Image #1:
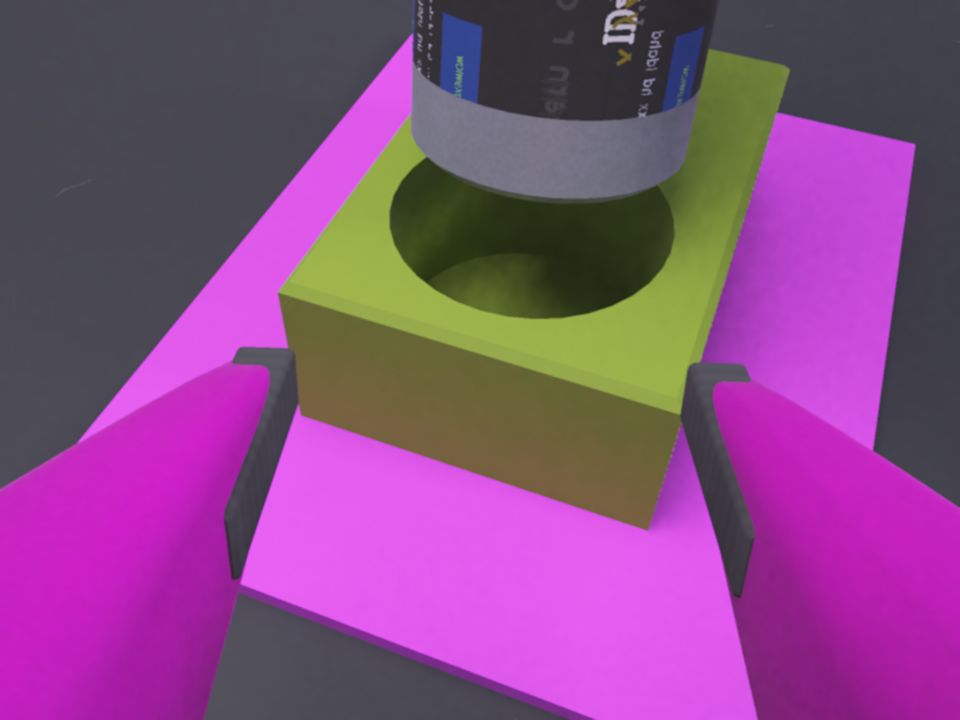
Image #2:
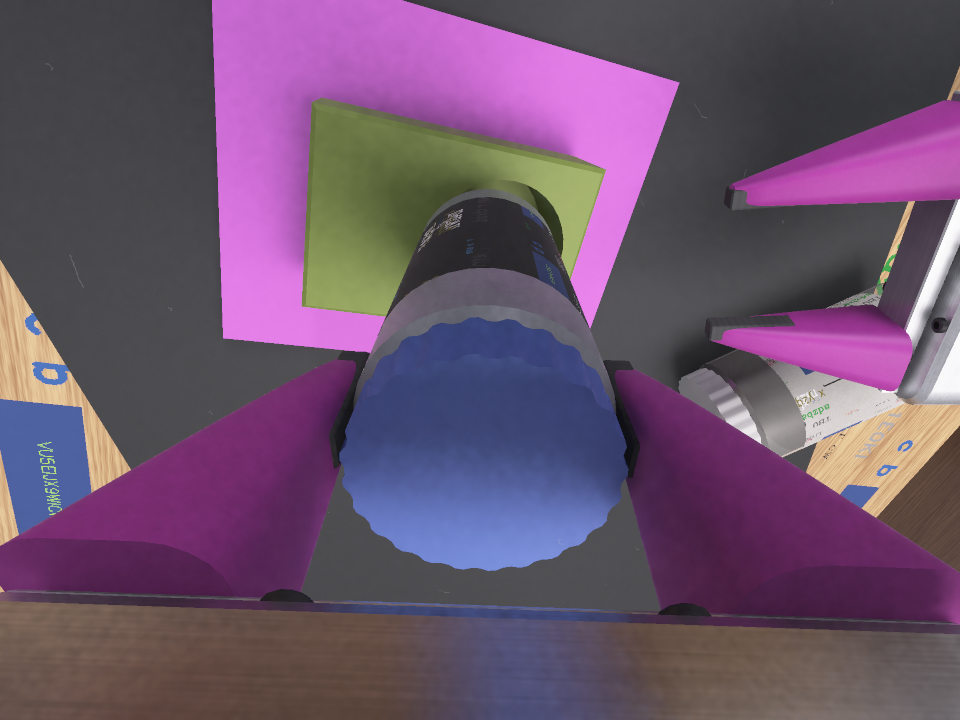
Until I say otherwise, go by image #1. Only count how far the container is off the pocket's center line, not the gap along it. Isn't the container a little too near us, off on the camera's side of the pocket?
No
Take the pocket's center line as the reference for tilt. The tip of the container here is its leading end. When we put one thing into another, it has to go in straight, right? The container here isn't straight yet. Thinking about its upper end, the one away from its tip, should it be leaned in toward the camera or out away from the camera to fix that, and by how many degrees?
In toward the camera, 11.7 degrees.
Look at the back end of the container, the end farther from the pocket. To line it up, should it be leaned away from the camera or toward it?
Toward it
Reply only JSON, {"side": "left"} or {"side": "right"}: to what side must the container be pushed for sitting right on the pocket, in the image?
{"side": "left"}
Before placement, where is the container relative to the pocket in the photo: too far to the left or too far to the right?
It's too far to the right.
